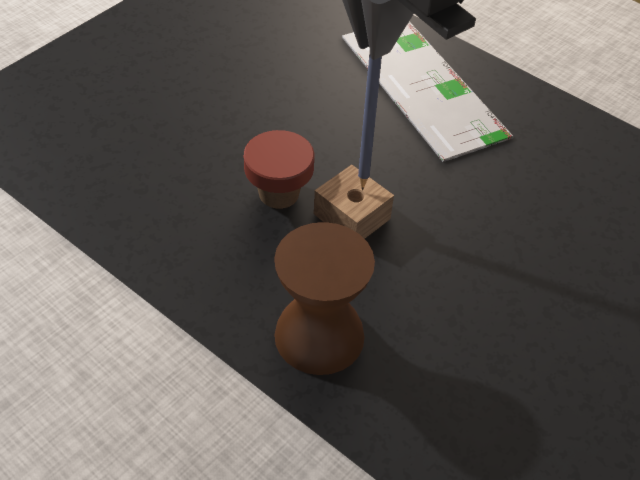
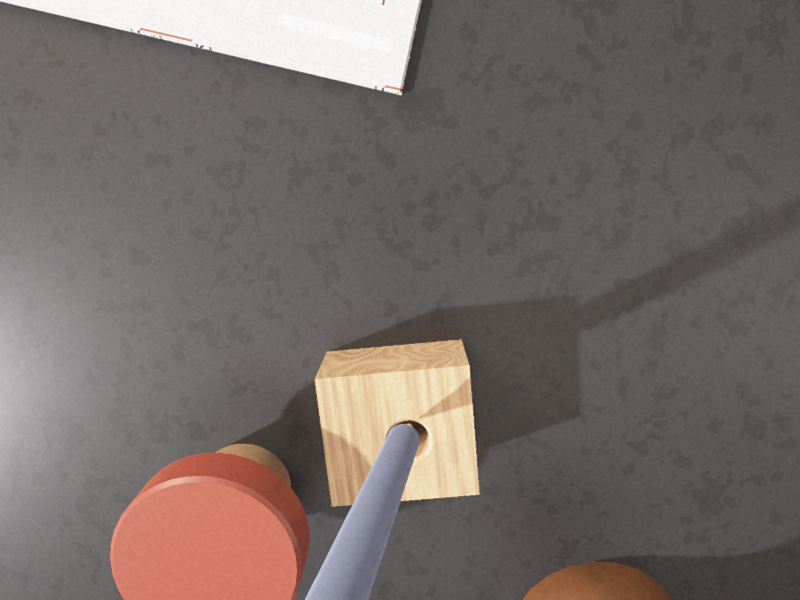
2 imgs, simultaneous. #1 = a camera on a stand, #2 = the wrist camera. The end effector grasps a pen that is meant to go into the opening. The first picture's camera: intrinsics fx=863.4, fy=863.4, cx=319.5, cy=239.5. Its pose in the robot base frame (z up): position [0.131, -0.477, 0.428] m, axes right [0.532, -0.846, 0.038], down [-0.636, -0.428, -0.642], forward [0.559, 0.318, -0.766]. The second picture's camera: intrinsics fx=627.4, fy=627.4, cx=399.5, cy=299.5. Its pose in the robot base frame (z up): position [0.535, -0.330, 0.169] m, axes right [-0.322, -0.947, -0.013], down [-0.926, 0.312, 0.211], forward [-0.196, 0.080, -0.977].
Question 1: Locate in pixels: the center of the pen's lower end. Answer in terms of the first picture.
(362, 190)
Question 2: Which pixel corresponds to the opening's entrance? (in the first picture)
(356, 195)
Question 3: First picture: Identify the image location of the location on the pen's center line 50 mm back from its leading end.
(368, 124)
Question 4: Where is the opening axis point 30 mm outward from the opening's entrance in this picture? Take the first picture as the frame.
(359, 162)
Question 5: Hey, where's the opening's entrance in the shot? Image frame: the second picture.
(409, 440)
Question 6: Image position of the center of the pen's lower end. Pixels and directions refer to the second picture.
(409, 424)
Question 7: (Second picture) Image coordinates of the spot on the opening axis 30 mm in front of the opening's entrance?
(409, 504)
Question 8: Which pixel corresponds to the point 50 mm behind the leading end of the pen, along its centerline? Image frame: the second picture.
(373, 513)
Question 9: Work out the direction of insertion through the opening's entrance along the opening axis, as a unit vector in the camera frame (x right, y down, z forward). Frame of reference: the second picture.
[0.01, -0.21, 0.98]
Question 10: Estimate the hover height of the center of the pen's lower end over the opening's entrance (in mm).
2.1 mm
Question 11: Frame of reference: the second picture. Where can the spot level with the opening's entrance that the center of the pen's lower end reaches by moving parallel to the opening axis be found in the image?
(409, 421)
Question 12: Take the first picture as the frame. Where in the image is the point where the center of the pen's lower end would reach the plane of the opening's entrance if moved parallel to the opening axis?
(362, 192)
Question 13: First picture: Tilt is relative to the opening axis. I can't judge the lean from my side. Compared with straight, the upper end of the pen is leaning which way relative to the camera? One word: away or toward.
away
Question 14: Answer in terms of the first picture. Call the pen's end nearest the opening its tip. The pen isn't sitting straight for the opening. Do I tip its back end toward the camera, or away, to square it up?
Toward
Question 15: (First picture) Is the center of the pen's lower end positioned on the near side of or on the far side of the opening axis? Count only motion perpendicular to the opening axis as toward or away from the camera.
far side
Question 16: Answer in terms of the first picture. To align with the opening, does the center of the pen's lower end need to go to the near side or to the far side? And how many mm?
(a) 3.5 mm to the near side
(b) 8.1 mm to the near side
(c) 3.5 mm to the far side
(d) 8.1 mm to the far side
a
